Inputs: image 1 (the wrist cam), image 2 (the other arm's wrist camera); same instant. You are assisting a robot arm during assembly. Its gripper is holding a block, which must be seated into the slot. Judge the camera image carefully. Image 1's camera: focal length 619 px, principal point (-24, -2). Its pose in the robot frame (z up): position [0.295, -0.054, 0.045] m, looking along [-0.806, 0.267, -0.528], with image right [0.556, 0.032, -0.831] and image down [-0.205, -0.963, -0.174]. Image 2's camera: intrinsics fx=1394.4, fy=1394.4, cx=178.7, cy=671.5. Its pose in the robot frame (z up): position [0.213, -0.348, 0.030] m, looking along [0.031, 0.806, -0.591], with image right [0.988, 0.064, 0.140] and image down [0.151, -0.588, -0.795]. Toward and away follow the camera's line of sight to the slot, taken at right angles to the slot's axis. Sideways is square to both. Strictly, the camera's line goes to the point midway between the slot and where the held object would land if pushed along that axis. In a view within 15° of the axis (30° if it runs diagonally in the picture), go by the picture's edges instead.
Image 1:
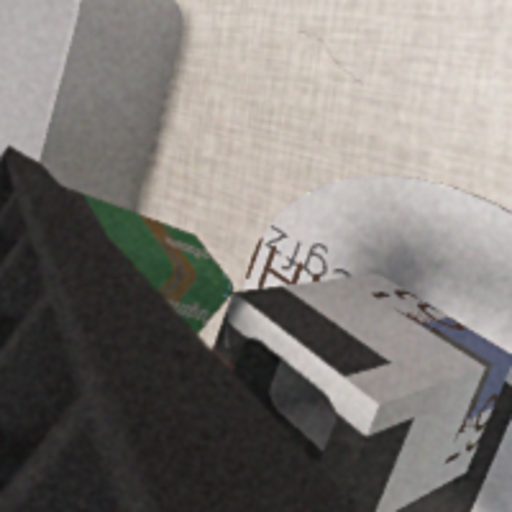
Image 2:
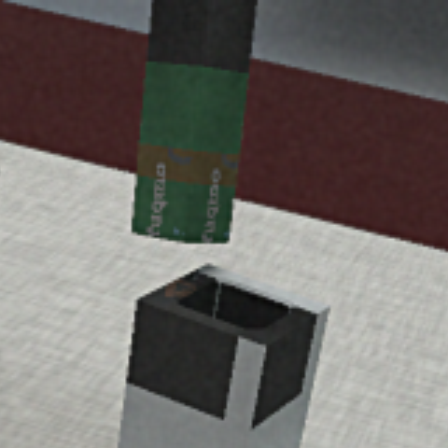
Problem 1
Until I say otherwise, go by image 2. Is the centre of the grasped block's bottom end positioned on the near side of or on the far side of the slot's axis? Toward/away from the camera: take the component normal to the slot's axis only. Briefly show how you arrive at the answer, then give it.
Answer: Image 2: tip at (180, 238), slot at (235, 302)
Image 1: tip at (192, 285), slot at (271, 410)
Let g be the gap along the axis, d the offset away from image 2's camera, and s the offset to the right in image 2
s ≈ -12.5 mm
In image 2 it looks 10.3 mm out along the axis: 0.93 g + 0.36 d + 0.01 s = 10.3
In image 1 it looks -22.3 mm across the axis (down is positive): -0.88 d + 0.48 s = -22.3
Solving: g = 4.0 mm, d = 18.5 mm
=> Far side

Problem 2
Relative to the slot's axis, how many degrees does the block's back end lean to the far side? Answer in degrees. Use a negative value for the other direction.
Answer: 15

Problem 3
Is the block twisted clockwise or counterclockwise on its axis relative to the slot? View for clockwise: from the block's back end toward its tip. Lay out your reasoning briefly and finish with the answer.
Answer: Across its tip, its midline runs from (154, 233) to (206, 243)
Matched to the slot, that would run from (149, 233) to (210, 243)
So it's rolled about 13° clockwise
=> Clockwise

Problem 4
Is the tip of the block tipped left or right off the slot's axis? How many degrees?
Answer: 3° right
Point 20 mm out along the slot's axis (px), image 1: (199, 433)
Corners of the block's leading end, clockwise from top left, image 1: (193, 234), (235, 288), (191, 341), (154, 283)
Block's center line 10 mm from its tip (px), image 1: (157, 274)
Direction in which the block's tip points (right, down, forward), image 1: [0.82, 0.40, 0.41]
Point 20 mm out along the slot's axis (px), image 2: (253, 197)
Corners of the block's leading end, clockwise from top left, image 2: (131, 233), (176, 234), (228, 243), (183, 243)
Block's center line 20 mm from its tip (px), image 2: (191, 131)
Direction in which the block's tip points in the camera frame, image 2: [-0.11, 0.92, 0.37]
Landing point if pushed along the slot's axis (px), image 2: (177, 257)
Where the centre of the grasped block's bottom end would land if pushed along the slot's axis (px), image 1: (205, 284)
